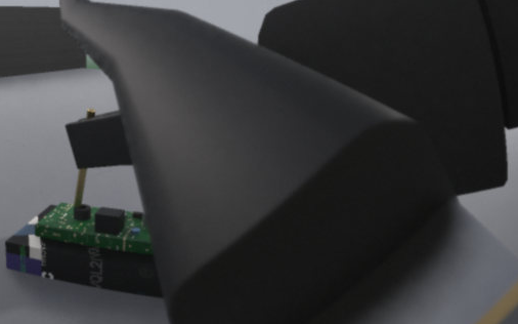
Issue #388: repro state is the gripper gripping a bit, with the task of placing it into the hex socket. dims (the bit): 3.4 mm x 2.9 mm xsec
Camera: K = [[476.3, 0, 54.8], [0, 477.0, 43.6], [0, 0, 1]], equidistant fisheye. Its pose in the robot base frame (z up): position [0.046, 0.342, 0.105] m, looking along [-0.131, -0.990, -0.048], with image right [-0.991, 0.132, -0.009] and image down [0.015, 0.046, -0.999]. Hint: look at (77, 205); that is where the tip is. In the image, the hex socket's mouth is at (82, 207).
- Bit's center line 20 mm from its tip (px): (83, 167)
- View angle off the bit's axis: 54.1 degrees
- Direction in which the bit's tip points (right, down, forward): [-0.10, 0.95, 0.29]
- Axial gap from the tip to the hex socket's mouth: 0.5 mm
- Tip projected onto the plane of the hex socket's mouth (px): (77, 207)
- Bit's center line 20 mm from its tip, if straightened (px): (77, 162)

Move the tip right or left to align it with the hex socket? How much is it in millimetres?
2.2 mm right

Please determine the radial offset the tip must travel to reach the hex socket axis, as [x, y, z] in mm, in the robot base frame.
[-2.1, 0.3, 0.0]

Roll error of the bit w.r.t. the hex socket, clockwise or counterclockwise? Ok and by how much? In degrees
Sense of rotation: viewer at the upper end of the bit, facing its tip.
Can't tell exactly from this view: probably between 67.0 degrees clockwise and 5.0 degrees clockwise. A closer look or another angle would help.

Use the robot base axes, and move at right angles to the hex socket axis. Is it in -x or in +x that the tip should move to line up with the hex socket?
-x

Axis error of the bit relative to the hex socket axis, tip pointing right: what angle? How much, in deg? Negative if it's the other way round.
-6.8

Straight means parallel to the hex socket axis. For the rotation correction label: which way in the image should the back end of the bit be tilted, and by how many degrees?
Left, 6.8°

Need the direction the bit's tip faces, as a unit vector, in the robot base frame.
[0.07, -0.26, -0.96]

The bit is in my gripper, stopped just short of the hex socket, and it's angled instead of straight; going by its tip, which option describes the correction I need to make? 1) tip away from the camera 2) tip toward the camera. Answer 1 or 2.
2

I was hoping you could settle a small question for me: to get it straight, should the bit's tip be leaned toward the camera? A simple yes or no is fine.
Yes
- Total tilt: 15.5 degrees
